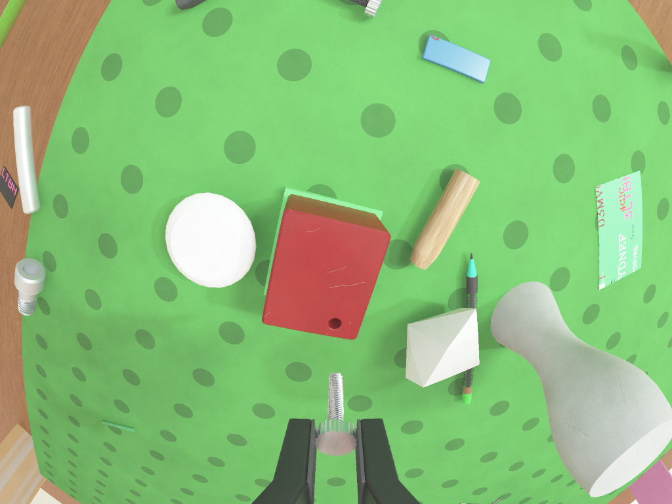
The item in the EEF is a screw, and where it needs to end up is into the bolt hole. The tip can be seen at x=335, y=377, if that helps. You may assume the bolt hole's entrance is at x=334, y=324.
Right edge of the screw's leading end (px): x=342, y=376
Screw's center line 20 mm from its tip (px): x=335, y=410
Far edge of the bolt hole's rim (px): x=335, y=329
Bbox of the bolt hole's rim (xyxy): [328, 318, 341, 329]
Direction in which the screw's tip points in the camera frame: [0.00, -0.31, 0.95]
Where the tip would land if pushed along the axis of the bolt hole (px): x=329, y=320
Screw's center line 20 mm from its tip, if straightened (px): x=340, y=412
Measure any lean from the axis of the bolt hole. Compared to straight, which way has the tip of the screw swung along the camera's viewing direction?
Away from the camera
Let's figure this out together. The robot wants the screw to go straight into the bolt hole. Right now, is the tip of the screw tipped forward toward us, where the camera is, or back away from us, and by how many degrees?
Back away from us, 4 degrees.
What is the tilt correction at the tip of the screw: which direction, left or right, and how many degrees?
Left, 4°
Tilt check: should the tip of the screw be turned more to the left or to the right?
left
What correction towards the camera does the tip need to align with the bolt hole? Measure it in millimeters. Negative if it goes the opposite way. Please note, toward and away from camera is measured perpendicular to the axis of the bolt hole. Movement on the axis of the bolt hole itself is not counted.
-2.9
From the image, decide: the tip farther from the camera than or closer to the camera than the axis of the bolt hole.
Closer
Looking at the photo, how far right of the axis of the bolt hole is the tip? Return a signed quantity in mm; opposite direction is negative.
-2.6
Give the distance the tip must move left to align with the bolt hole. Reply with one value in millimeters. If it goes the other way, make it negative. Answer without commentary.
-2.6
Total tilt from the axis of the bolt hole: 5°
